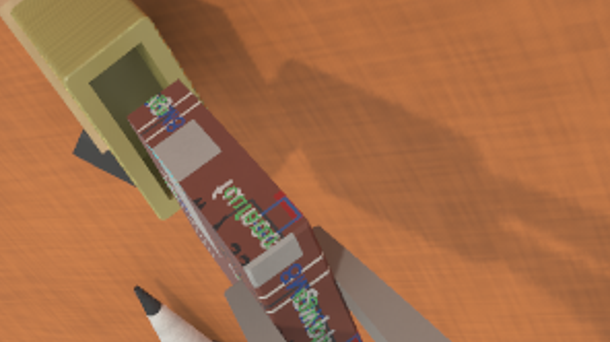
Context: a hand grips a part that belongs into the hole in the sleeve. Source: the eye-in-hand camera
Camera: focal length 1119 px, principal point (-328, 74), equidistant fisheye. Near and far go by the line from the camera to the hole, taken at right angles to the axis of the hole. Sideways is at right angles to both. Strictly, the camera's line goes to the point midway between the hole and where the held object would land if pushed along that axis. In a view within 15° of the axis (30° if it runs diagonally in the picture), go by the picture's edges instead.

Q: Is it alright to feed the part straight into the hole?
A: No. Turn the part 2 degrees counterclockwise, as seen from its back end. Then guide it straight in.
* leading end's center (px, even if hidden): (189, 161)
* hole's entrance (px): (157, 124)
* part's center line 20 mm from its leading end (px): (235, 217)
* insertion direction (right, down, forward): [-0.02, -0.42, 0.91]
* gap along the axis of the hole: 15.6 mm
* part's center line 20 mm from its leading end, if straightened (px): (235, 217)
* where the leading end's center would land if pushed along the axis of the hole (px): (157, 122)
